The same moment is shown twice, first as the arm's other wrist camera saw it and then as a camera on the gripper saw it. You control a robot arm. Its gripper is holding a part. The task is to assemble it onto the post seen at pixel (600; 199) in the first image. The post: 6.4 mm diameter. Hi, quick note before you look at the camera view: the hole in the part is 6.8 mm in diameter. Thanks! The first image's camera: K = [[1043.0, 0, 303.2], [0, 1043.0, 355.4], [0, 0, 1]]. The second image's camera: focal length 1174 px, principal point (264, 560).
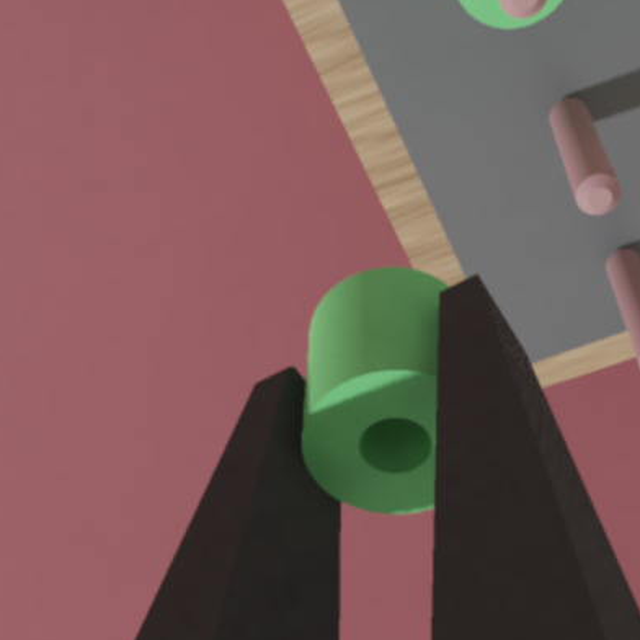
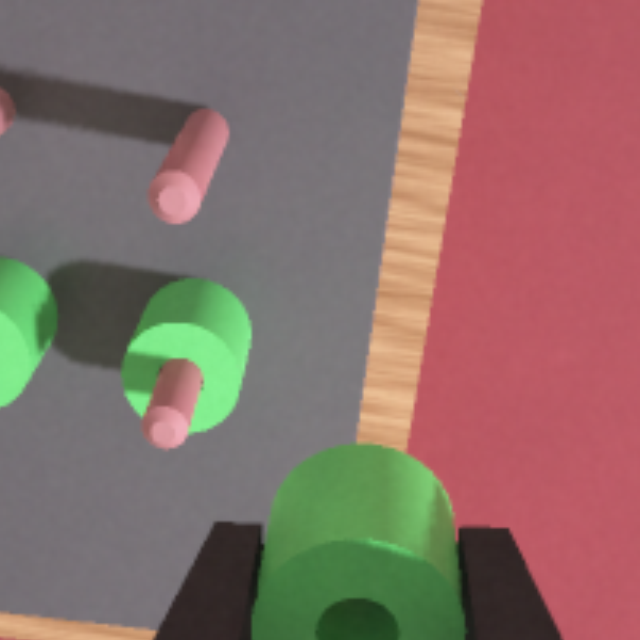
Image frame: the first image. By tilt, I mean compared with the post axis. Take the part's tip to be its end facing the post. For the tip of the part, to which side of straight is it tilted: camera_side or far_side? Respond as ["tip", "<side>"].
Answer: ["tip", "camera_side"]
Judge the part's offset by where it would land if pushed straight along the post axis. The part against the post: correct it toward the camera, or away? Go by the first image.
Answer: away
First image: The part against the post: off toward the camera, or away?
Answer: toward the camera
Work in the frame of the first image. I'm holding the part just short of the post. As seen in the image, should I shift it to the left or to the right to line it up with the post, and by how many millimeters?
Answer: To the right, 27.9 mm
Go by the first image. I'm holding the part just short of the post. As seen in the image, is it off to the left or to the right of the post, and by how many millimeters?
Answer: To the left, 27.9 mm
